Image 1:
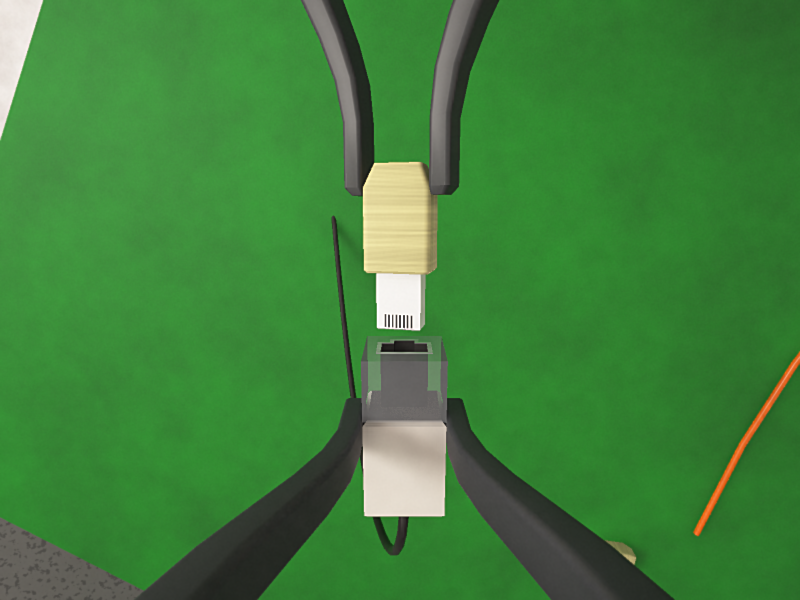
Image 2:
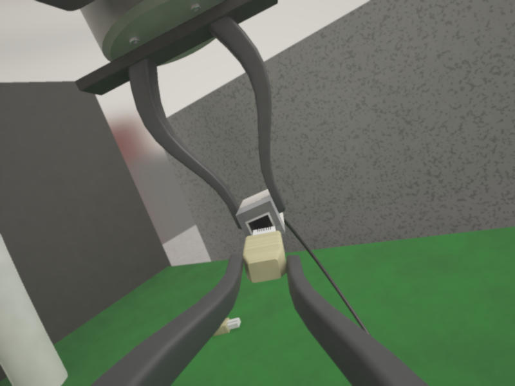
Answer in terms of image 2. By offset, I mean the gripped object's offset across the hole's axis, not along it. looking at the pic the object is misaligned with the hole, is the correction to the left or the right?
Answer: to the left
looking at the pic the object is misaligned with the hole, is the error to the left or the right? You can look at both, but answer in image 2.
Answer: to the right
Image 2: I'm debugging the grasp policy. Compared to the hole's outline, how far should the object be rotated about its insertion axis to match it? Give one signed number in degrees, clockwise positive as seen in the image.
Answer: -13°
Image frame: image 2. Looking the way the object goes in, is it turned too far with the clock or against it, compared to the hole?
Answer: With it
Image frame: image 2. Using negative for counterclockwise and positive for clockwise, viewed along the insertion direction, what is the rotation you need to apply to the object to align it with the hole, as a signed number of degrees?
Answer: -13°
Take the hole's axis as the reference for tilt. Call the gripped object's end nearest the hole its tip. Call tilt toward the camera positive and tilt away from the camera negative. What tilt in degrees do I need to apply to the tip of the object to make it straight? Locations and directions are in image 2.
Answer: -2°
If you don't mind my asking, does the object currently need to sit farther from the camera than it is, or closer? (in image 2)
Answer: closer
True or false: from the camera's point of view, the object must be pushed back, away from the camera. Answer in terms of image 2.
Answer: False
